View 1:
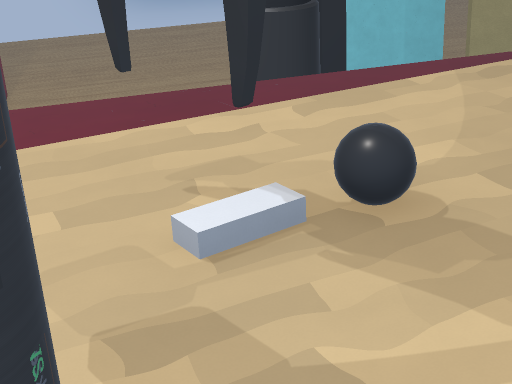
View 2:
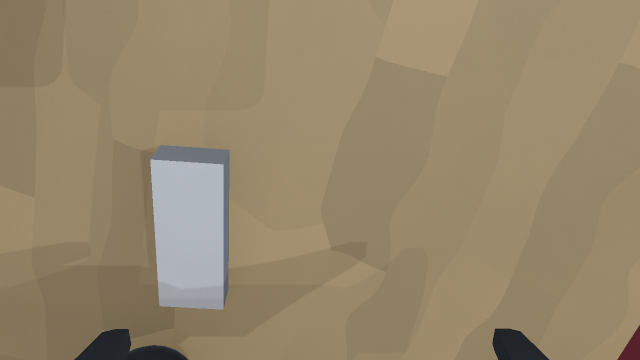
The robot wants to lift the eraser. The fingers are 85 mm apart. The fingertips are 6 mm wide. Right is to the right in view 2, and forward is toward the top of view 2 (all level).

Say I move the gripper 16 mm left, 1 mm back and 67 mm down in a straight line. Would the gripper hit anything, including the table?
Yes
